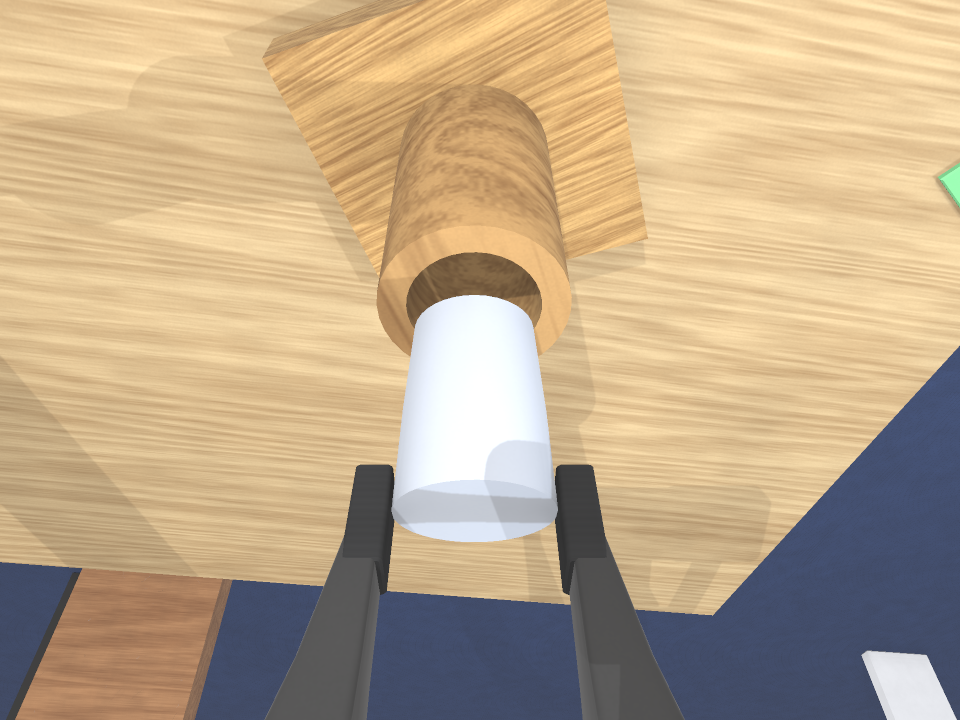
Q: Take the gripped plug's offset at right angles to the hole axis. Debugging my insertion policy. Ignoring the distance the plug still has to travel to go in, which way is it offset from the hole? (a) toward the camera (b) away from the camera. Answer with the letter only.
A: b
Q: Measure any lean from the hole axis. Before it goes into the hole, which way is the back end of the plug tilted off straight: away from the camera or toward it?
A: The back end is tilted 11° away from the camera.
